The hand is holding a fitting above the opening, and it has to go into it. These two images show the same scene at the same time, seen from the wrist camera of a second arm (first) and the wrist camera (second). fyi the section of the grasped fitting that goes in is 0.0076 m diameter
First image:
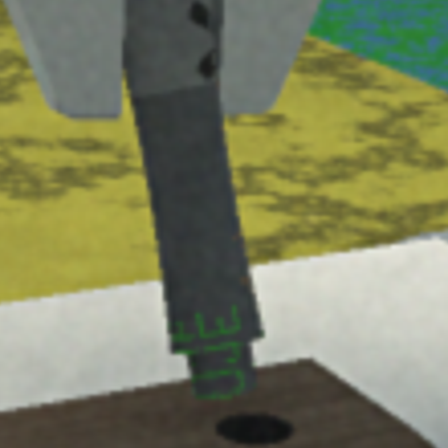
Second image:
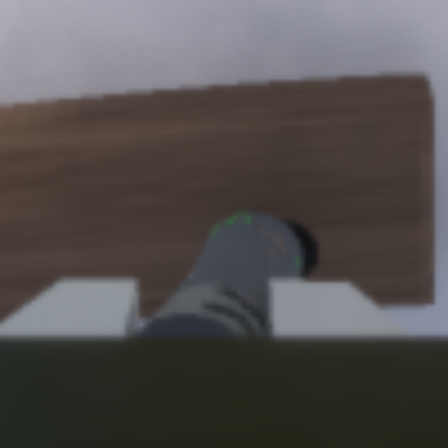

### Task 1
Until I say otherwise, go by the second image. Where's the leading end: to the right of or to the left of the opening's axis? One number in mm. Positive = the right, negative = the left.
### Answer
-3
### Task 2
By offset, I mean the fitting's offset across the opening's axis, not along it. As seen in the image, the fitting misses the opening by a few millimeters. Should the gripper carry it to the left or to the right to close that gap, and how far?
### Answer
To the right, 3 mm
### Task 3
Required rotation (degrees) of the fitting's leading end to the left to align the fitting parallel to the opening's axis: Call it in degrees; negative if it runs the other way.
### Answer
6
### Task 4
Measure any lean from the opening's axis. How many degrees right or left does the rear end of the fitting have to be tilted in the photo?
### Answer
6° right.
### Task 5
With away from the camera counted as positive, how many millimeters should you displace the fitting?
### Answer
3 mm
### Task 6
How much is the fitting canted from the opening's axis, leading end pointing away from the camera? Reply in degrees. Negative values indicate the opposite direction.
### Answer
17
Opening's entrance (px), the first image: (255, 429)
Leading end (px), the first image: (225, 392)
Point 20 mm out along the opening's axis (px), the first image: (262, 258)
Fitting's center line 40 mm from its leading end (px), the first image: (162, 23)
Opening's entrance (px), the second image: (280, 253)
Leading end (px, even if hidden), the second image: (258, 247)
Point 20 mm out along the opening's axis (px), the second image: (278, 352)
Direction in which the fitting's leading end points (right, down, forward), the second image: [0.14, -0.31, 0.94]
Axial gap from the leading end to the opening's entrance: 4 mm
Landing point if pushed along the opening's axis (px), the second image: (259, 231)
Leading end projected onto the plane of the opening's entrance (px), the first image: (225, 422)
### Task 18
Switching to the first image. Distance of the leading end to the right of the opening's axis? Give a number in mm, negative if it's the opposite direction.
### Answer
-3
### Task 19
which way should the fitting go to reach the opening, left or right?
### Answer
right
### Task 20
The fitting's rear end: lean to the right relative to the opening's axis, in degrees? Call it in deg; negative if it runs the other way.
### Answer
-12
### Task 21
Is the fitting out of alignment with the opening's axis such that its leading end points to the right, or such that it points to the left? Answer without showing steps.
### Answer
Right
